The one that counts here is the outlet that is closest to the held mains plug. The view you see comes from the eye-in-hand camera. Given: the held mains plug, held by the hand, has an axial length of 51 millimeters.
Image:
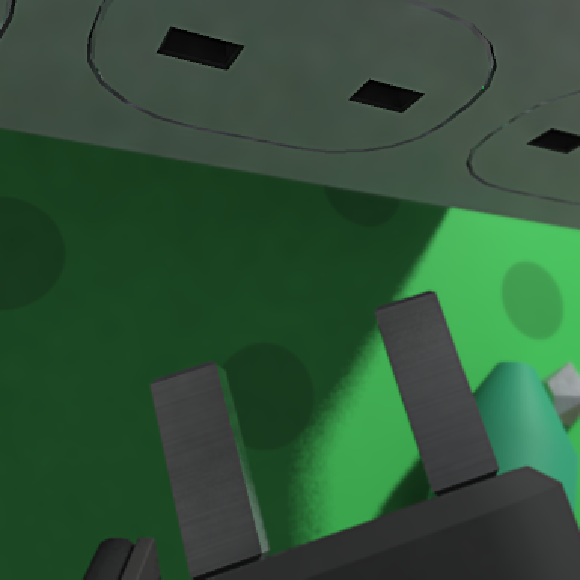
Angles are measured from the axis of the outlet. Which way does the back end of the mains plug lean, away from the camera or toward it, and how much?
Toward the camera, 2 degrees.
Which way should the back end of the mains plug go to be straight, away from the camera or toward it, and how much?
Away from the camera, 2 degrees.
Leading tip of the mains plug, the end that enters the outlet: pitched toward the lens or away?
Away
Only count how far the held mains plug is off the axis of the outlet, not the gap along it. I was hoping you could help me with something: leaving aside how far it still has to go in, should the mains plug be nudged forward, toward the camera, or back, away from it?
forward
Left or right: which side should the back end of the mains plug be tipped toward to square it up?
Left
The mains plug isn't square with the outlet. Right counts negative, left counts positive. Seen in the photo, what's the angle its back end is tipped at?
-15°
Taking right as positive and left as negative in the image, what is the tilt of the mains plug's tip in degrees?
-15°
